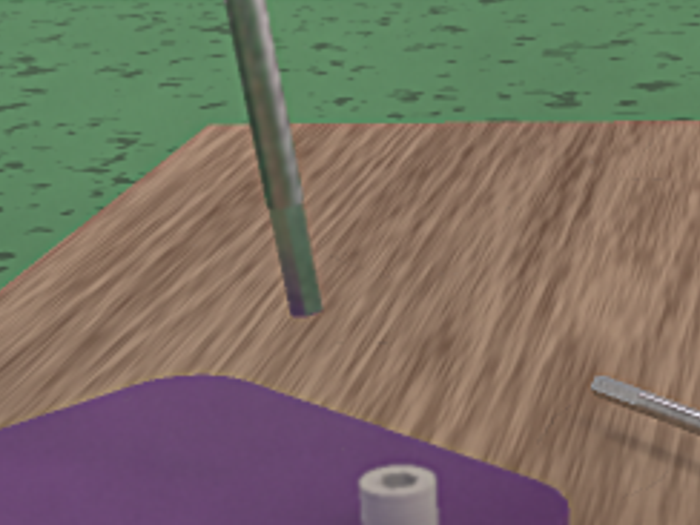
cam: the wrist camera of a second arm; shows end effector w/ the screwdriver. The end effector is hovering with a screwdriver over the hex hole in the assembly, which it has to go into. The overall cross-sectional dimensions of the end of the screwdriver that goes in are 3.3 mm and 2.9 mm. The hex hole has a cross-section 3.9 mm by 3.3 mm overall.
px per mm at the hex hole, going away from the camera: 4.4
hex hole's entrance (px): (397, 480)
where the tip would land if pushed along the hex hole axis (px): (318, 455)

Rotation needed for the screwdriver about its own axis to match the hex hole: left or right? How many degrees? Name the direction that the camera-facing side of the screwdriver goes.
Can't tell exactly from this view: probably between 27° left and 9° right. I'd look again from closer, or from another side.

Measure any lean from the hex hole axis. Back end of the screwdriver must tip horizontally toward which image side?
Right

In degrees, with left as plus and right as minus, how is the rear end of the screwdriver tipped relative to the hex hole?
+7°
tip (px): (307, 311)

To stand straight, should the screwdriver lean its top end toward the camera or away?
away

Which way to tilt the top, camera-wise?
Away from the camera.
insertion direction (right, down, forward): [0.05, 0.92, 0.38]
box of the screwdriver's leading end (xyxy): [291, 304, 323, 317]
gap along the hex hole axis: 14 mm

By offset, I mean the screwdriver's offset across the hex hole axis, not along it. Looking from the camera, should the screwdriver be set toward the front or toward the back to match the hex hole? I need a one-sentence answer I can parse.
It should be set toward the front.
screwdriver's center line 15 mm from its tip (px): (274, 146)
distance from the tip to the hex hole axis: 10 mm
